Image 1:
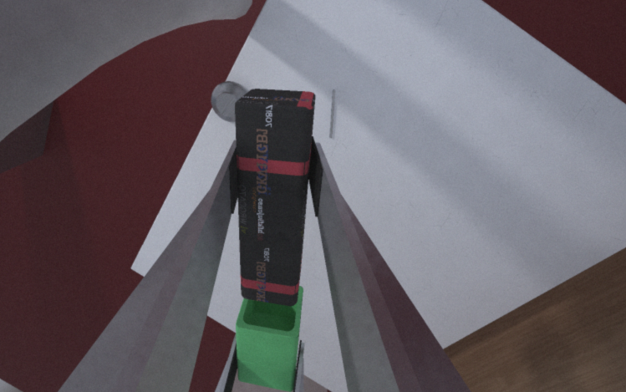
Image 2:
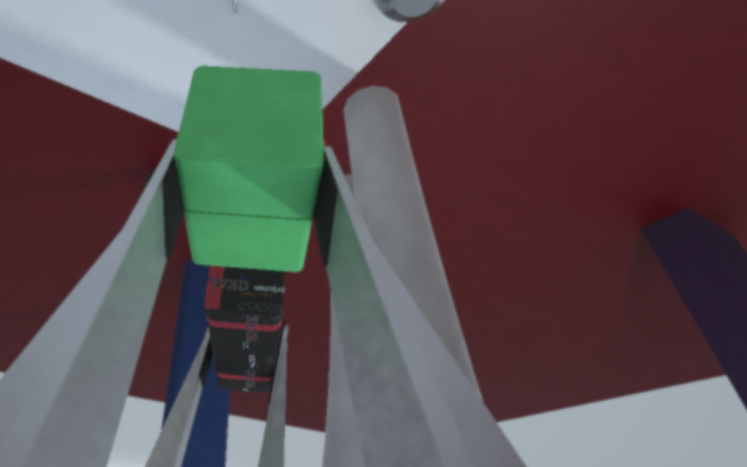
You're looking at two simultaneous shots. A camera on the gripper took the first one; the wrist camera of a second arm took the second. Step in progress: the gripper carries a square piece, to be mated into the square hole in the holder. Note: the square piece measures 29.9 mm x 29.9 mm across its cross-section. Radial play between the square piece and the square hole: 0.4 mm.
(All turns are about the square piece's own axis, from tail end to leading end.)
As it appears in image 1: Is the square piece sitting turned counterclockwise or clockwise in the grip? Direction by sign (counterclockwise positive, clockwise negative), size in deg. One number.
-8
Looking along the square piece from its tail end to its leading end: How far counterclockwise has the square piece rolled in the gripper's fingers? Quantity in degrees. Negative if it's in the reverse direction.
-8
